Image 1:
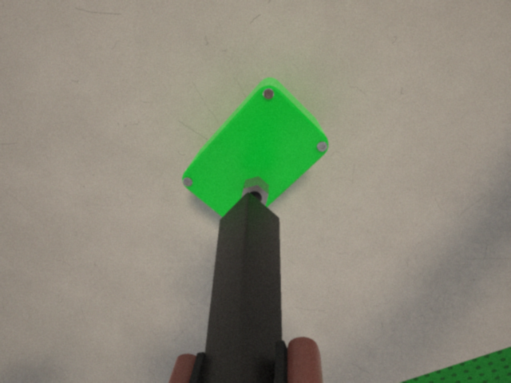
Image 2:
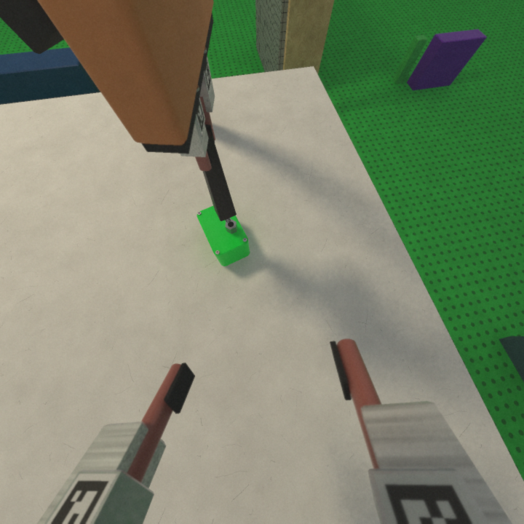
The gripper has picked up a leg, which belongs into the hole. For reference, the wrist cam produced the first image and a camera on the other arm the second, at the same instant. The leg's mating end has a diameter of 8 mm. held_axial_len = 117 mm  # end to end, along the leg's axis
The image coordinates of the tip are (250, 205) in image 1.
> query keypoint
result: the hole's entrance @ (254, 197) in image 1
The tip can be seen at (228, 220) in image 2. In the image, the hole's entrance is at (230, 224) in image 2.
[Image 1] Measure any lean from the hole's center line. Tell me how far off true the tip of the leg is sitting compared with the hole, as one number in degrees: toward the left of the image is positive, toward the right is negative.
2.4°
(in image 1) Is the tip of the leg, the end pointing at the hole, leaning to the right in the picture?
No
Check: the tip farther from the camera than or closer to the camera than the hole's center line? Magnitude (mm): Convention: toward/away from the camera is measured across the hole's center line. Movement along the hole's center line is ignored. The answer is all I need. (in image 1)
1.1 mm closer
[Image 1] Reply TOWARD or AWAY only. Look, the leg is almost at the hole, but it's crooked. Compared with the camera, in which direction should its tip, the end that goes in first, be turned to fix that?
TOWARD
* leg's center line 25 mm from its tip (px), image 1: (249, 226)
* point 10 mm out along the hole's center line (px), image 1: (253, 205)
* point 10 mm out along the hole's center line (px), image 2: (229, 220)
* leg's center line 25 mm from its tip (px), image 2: (224, 208)
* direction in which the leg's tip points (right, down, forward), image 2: [0.02, 0.40, 0.92]
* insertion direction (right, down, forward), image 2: [0.00, 0.34, 0.94]
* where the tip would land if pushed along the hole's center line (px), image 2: (229, 224)
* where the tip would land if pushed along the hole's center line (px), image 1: (251, 195)
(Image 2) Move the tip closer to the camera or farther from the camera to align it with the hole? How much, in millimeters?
0.5 mm farther
